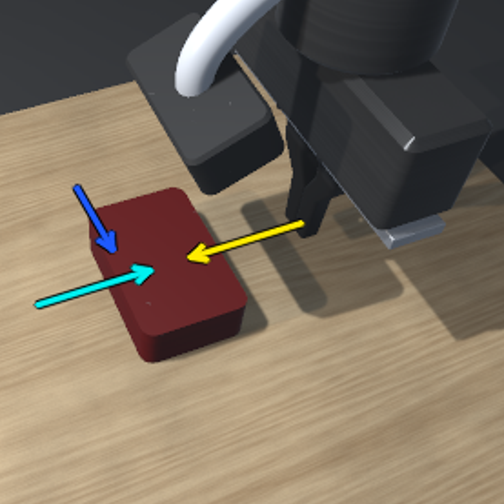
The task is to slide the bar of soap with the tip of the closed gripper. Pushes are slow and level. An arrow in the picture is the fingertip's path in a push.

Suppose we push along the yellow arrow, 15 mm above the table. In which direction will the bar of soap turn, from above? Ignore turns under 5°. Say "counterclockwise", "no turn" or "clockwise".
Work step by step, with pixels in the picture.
The push goes from (301, 223) to (190, 257).
In the picture, it goes mostly left.
The center of mass is at (163, 270). Projected to the push's height, it's at (163, 265).
The push's line passes through the center of mass.
Pushing left, through the center of mass, slides it with almost no turn.
Answer: no turn
